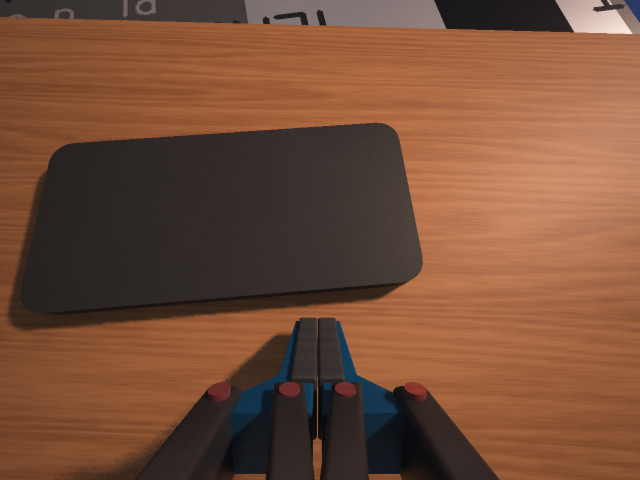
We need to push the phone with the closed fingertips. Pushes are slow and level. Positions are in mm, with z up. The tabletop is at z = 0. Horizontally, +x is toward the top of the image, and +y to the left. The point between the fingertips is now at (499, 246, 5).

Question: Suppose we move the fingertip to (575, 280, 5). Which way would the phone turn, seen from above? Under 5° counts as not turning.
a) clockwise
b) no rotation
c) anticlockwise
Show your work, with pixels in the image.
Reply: The push goes from (317, 339) to (242, 160).
In the image, it goes mostly up.
The center of mass is at (229, 211).
The push's line passes right of the center of mass.
Pushing up, right of the center of mass, turns it counterclockwise.
Answer: c
